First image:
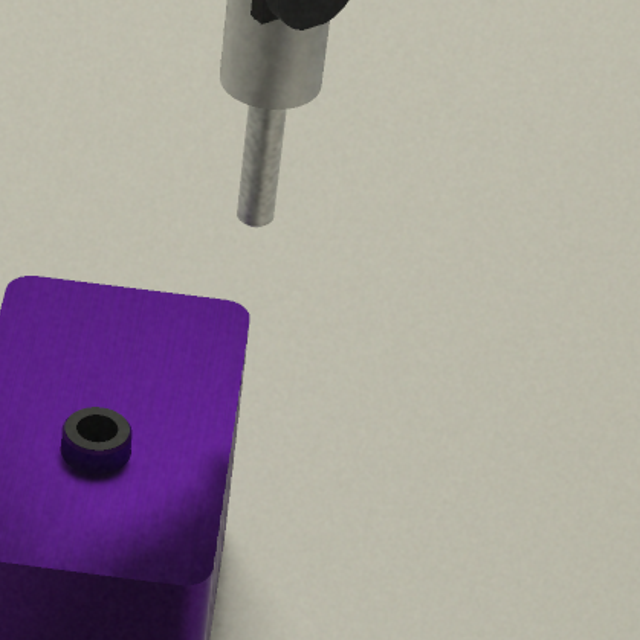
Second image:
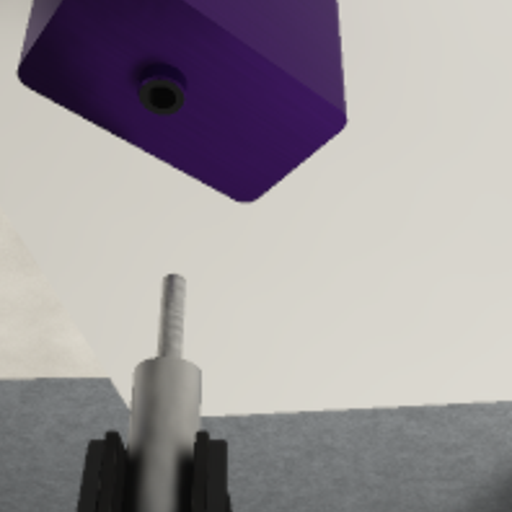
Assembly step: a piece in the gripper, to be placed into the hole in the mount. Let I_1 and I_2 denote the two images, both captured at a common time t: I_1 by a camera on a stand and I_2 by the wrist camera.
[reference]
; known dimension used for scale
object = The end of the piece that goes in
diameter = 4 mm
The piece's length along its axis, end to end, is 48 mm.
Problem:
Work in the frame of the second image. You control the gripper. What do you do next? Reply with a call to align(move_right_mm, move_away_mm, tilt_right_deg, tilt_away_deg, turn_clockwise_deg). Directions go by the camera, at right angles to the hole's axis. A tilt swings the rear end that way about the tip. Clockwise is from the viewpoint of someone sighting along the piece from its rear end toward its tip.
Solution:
align(-4.2, -19.0, 0, 0, 0)
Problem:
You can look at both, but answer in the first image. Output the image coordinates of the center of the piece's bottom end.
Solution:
(254, 219)
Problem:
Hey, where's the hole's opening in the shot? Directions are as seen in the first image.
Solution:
(97, 428)
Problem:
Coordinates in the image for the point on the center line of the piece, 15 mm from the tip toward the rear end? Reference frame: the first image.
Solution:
(267, 104)
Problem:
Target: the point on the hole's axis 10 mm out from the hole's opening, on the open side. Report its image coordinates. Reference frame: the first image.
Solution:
(102, 358)
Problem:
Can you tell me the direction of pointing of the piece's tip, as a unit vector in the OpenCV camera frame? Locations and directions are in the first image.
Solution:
[-0.06, 0.75, 0.66]
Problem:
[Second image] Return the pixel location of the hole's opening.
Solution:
(161, 97)
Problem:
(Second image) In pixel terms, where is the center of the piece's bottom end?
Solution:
(174, 278)
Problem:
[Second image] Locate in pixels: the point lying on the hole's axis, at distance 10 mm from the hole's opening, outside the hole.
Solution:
(157, 144)
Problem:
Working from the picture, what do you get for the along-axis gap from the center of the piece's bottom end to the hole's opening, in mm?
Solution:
20.9 mm
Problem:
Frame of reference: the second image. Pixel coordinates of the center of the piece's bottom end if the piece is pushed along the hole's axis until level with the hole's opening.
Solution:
(180, 182)
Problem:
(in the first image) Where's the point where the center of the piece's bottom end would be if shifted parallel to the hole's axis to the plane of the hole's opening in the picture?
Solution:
(238, 367)
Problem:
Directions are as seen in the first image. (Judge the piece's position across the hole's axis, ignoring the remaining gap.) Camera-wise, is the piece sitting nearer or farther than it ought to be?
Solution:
farther
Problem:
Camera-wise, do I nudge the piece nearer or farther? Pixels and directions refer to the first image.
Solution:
nearer
